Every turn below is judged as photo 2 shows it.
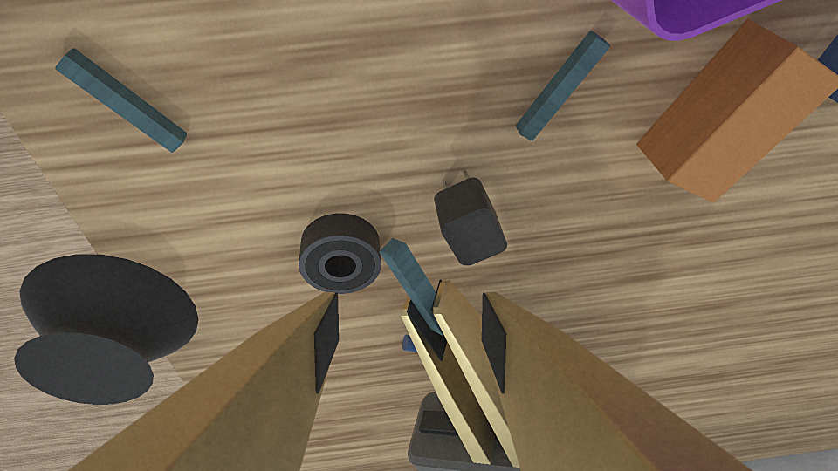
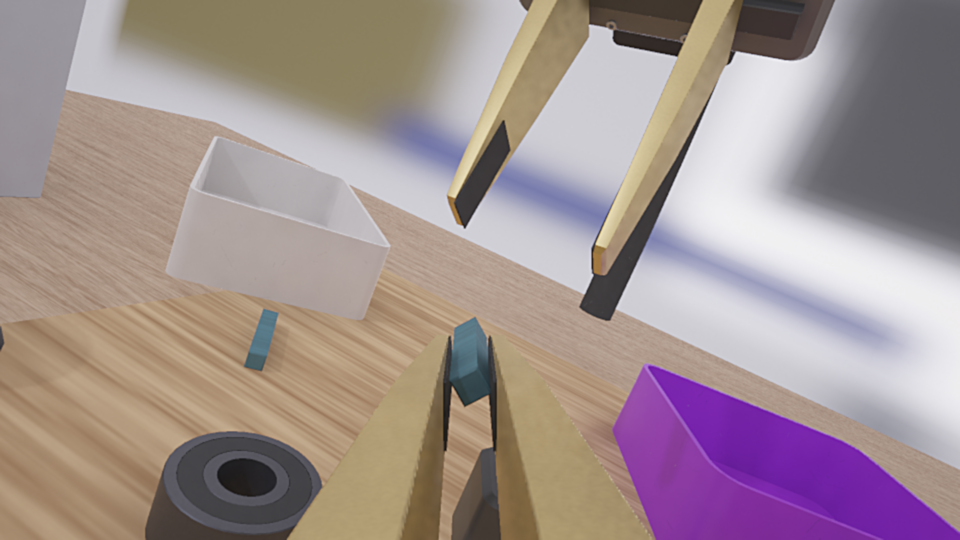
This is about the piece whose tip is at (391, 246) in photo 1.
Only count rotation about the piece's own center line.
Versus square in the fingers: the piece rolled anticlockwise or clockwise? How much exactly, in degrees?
anticlockwise, 28°
